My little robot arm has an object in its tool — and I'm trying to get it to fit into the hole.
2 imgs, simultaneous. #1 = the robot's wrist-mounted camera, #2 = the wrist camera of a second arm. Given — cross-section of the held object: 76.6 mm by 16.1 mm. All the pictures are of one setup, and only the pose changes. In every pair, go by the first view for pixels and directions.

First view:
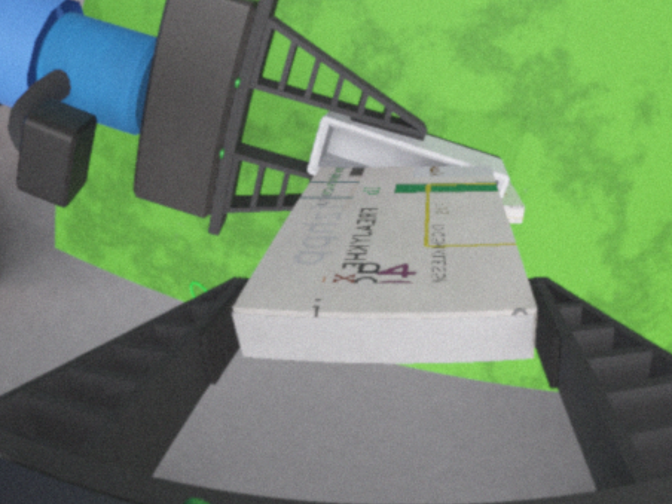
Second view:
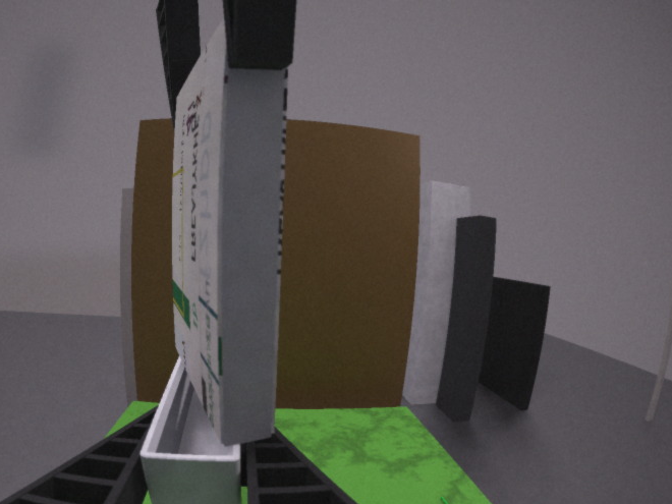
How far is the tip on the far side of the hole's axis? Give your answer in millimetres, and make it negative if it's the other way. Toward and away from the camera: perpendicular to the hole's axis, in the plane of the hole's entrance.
3.5
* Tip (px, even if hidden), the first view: (405,182)
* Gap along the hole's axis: 0.2 mm

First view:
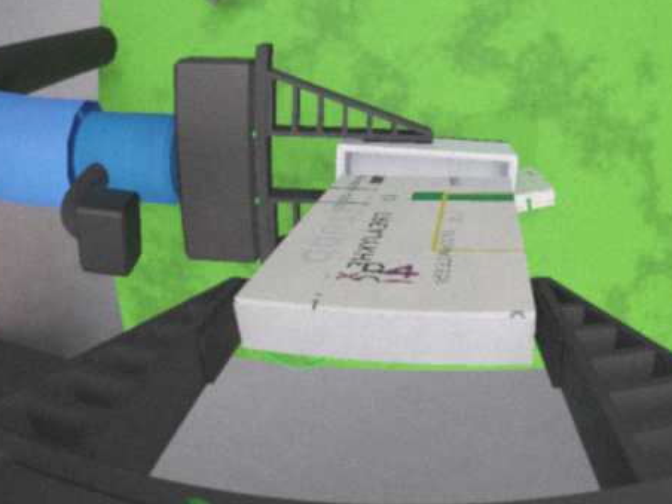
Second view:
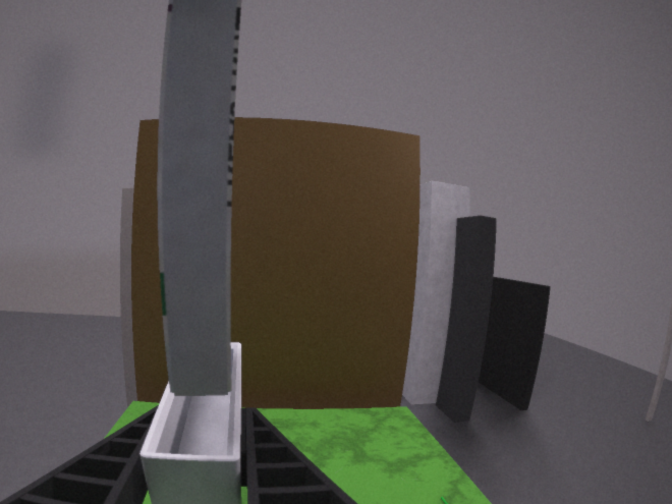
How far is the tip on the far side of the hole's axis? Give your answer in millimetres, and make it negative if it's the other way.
0.9
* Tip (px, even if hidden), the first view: (425,192)
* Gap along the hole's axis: 19.9 mm

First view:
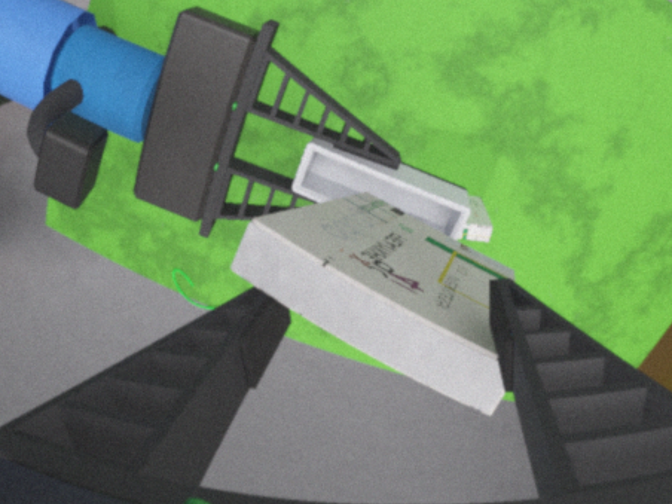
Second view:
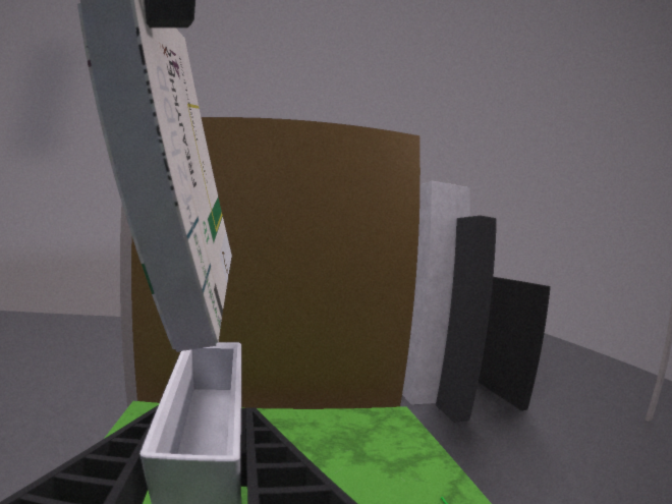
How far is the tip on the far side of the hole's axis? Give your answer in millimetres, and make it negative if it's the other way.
7.4
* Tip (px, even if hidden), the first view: (432,246)
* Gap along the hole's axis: 27.5 mm

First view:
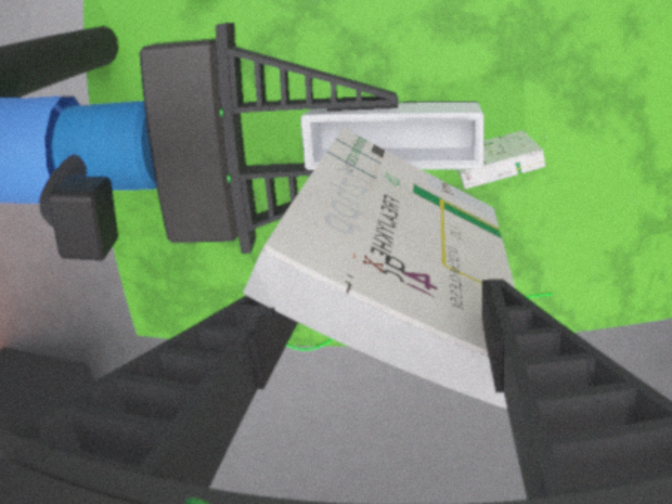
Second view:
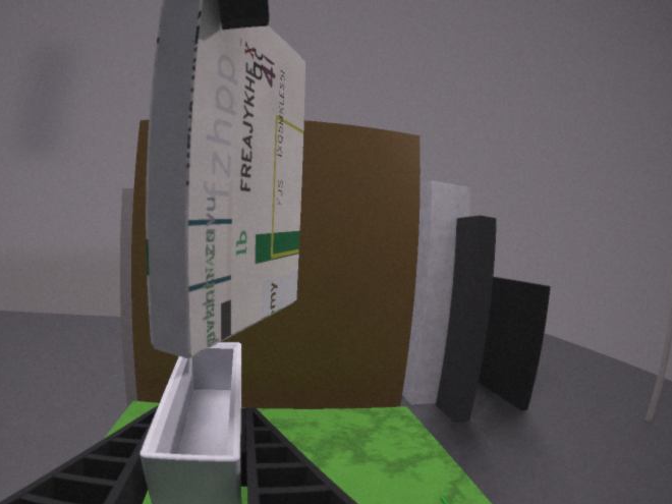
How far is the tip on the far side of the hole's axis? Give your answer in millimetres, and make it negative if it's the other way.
10.2
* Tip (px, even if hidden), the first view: (411,182)
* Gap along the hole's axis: 21.9 mm

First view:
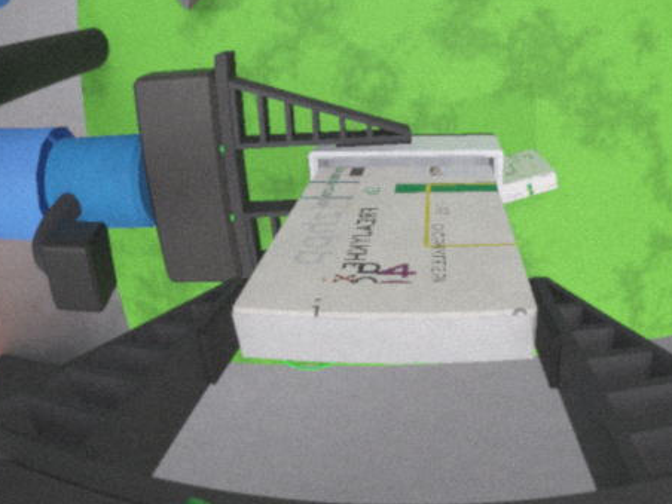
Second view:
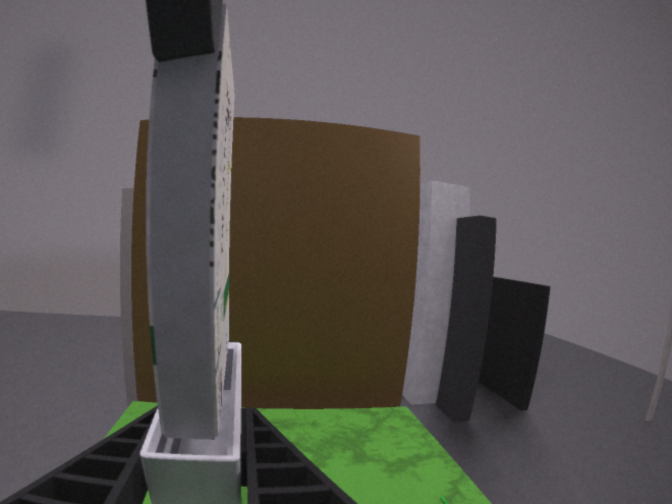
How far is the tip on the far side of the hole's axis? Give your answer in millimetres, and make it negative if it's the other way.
0.0
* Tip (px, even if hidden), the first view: (405,182)
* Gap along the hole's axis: 2.5 mm

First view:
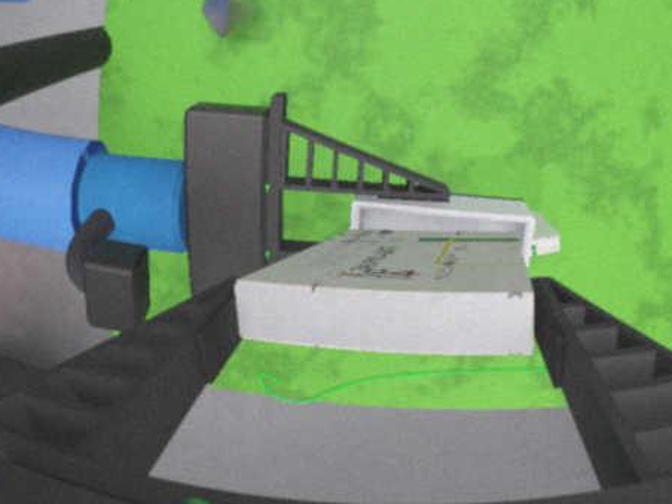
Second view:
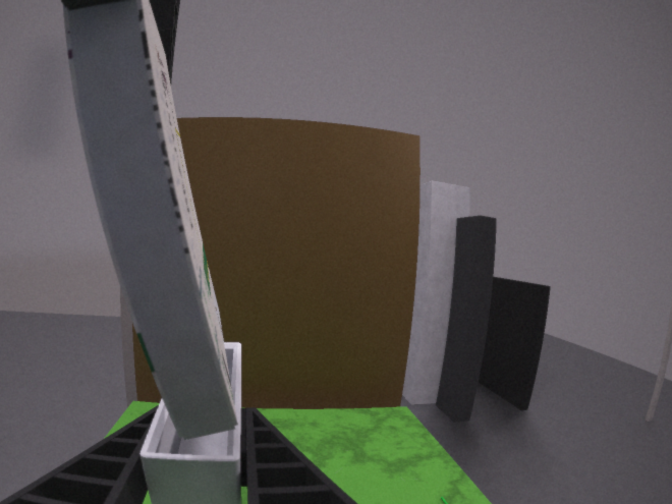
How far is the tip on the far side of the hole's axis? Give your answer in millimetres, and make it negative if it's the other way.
0.6
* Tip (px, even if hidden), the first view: (433,247)
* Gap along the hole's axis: 11.5 mm
